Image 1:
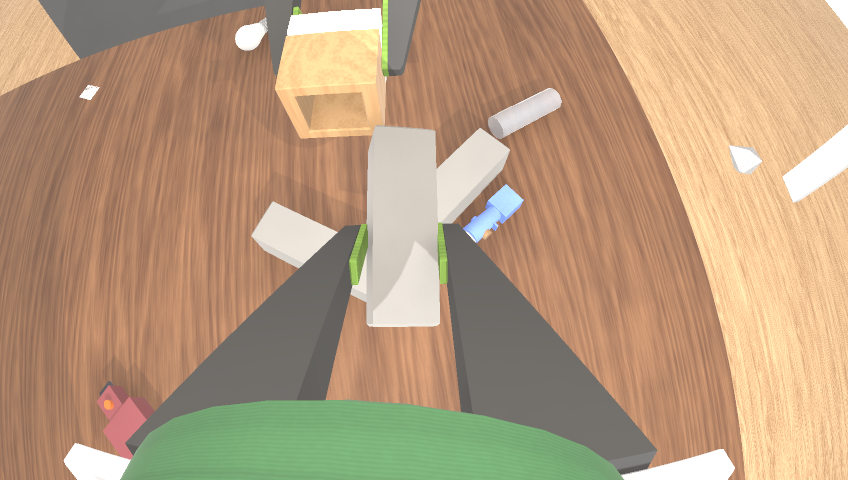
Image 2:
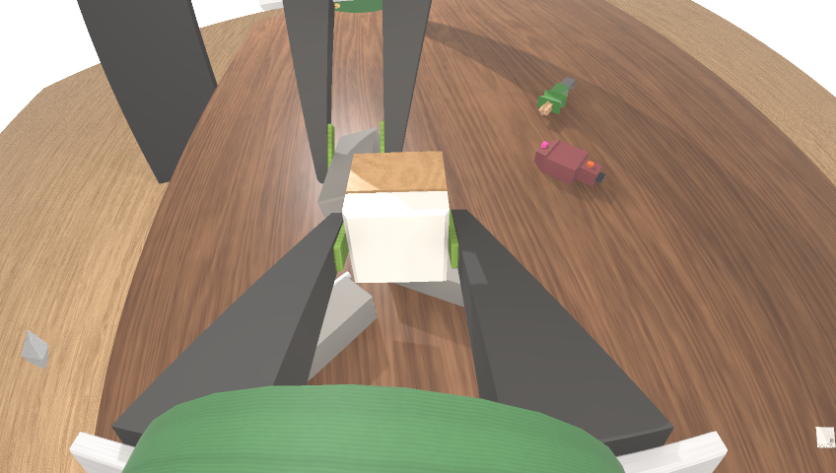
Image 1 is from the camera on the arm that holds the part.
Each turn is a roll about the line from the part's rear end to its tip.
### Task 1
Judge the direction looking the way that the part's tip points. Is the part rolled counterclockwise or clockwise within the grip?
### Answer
Clockwise
